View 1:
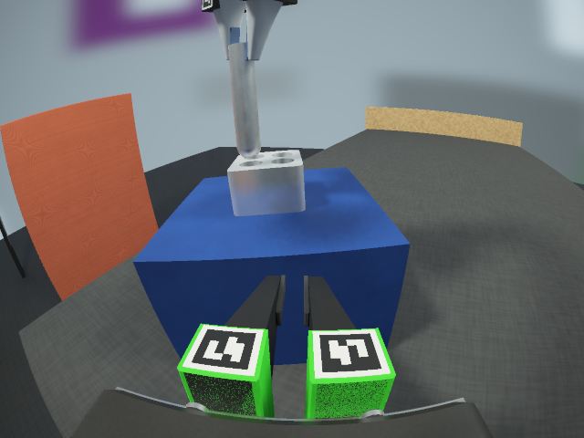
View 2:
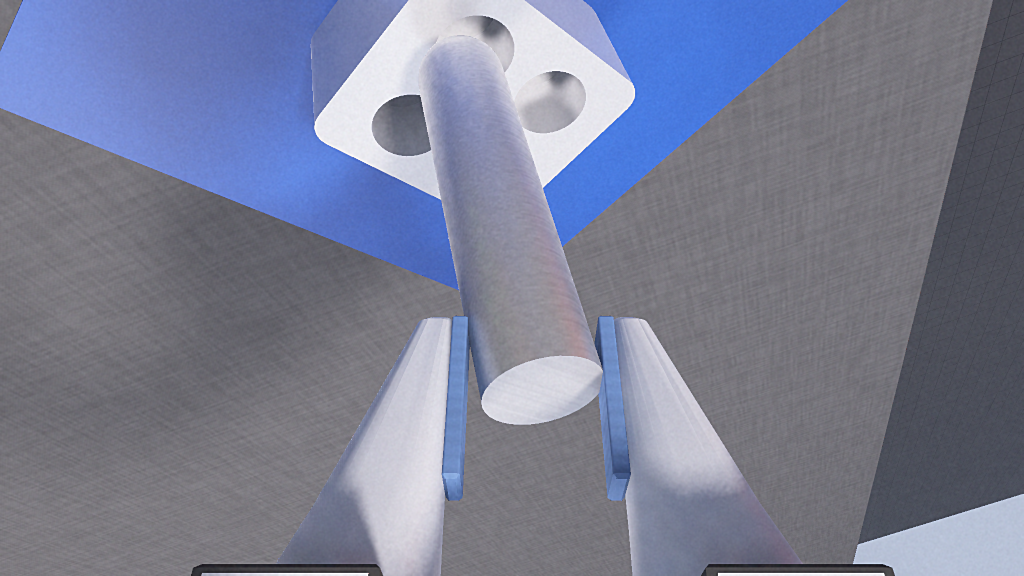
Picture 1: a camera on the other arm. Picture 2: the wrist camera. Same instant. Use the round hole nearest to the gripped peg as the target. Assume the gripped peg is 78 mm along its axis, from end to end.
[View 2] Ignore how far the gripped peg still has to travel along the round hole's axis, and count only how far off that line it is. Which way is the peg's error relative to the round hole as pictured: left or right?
Left
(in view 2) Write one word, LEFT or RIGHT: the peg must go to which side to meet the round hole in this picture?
RIGHT
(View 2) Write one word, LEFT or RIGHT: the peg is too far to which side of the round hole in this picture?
LEFT
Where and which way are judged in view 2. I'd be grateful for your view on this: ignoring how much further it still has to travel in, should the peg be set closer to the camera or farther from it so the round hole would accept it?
farther
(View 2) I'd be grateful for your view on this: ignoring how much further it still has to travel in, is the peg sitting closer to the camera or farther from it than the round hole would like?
closer
